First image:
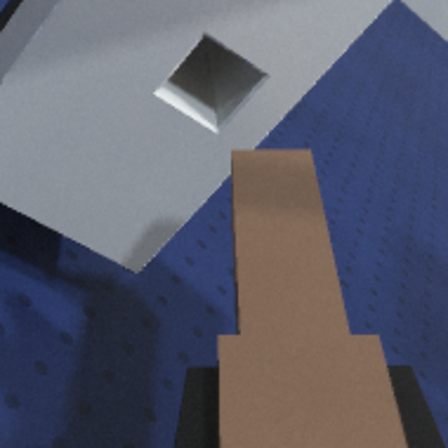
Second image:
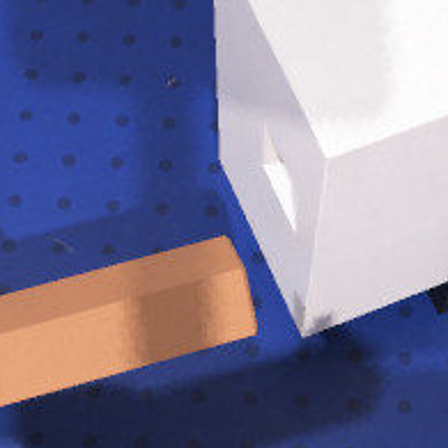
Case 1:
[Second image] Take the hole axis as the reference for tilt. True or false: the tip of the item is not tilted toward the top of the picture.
True
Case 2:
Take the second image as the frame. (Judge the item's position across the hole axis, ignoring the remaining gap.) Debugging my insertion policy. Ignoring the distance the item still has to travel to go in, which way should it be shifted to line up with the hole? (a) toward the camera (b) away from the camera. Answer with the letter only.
b
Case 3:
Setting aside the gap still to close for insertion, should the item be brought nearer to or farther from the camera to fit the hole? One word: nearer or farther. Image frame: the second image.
farther
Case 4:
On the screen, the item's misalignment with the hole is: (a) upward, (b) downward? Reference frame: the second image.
(b) downward
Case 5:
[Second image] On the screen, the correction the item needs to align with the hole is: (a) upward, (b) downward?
(a) upward
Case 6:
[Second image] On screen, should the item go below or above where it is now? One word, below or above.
above
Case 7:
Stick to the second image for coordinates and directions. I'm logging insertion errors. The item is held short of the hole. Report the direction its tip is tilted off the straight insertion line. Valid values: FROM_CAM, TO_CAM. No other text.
TO_CAM
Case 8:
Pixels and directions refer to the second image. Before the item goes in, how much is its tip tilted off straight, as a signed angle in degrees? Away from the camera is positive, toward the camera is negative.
-2°
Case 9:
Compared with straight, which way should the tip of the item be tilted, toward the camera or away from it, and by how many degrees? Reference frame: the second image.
Away from the camera, 2°
